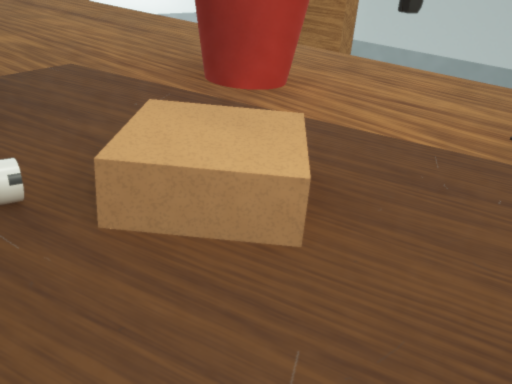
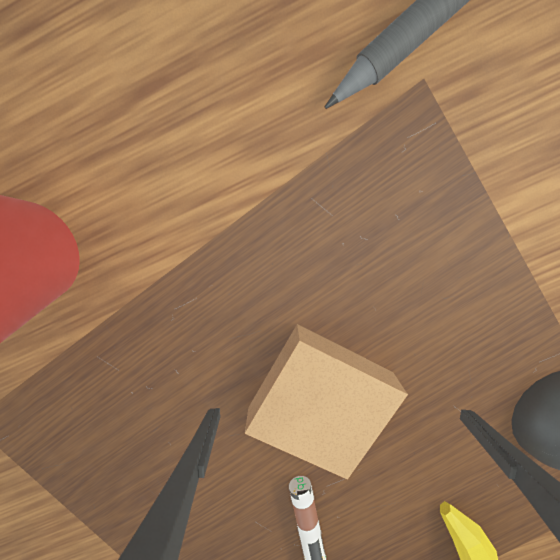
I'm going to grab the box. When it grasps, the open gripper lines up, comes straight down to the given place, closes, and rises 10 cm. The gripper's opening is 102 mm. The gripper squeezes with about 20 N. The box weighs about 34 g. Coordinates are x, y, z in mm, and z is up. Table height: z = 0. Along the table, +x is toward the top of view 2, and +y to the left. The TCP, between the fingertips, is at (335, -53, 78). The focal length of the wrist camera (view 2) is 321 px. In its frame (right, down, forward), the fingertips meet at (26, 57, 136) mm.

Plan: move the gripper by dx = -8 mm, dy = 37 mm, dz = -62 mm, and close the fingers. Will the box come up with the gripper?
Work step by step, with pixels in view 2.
Open fingertips: (178, 359) and (343, 360)
Their height above the table: 15 mm
Way in: a finger hits the box at (349, 365).
Answer: No

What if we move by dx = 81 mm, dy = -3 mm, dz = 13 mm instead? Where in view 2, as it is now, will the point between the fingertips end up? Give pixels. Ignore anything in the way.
(368, 222)

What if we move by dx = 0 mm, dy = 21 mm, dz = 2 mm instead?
(291, 416)

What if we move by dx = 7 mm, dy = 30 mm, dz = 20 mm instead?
(268, 430)

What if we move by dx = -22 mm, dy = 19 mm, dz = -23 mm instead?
(292, 420)

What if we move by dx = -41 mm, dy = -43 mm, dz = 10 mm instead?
(440, 511)

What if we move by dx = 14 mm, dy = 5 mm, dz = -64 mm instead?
(313, 325)

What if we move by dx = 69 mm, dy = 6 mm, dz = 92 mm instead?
(494, 402)

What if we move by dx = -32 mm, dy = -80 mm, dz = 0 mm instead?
(513, 474)
